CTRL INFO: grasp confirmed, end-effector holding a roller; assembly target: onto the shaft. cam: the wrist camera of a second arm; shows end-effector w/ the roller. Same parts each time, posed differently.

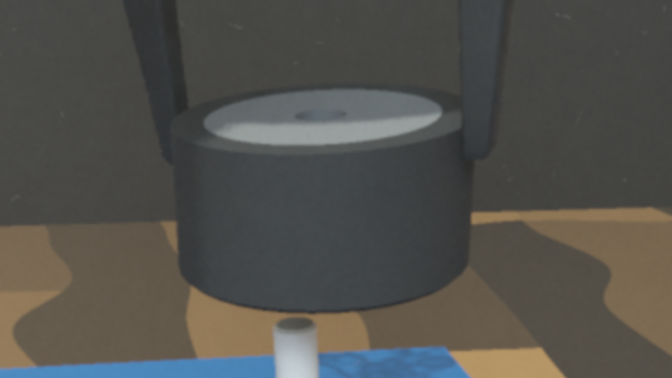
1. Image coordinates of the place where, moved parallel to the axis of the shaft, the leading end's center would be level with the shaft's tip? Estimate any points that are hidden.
(322, 318)

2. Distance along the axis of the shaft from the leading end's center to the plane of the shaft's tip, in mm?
9 mm

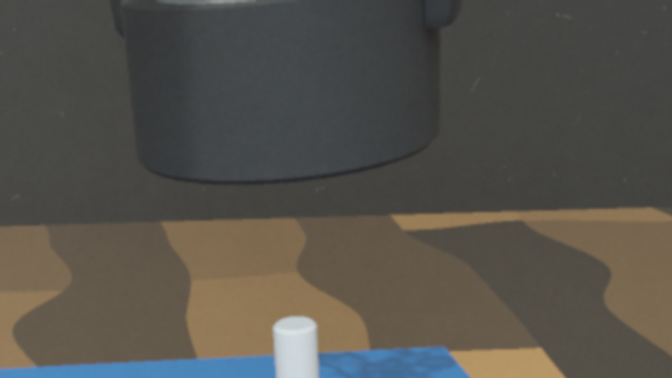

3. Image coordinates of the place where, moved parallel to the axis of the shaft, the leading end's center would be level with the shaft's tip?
(294, 323)

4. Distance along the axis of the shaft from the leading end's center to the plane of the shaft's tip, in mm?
27 mm

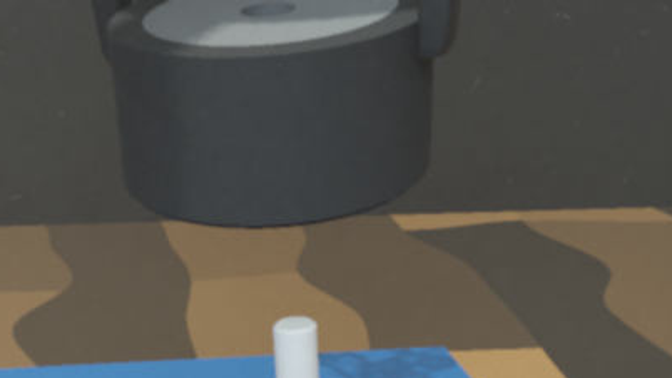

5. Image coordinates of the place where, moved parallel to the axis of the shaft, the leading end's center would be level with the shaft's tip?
(282, 333)

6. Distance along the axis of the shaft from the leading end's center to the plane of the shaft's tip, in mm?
25 mm
